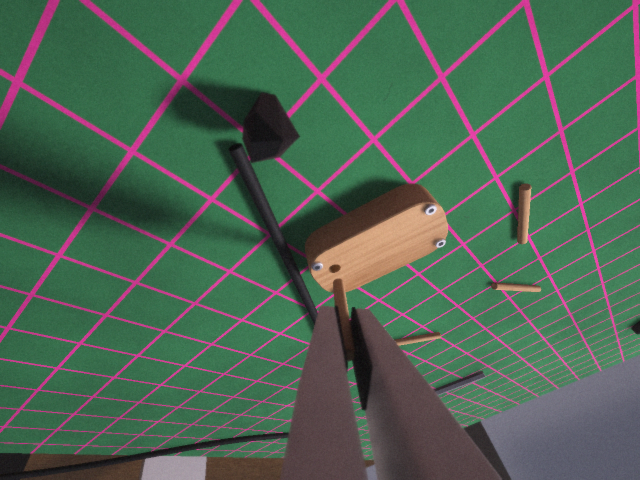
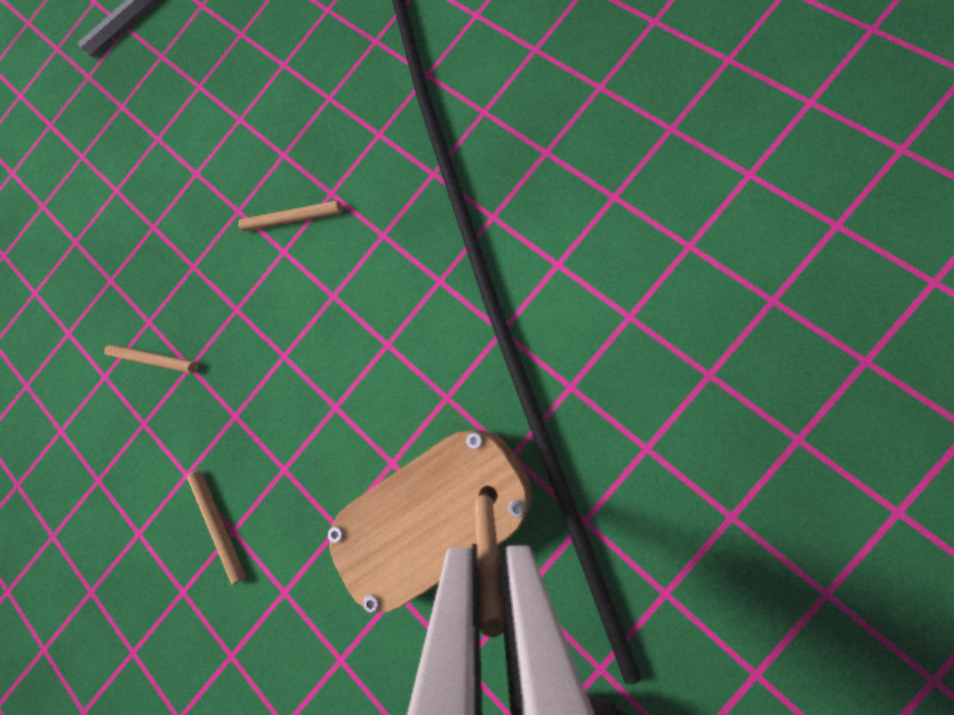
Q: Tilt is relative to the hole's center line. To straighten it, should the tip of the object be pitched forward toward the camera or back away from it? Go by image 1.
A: The tip should be pitched forward toward the camera.
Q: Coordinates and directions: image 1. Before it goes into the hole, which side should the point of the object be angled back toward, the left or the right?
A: It should be angled back toward the left.
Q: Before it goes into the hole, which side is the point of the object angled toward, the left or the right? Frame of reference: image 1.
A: It's angled toward the right.
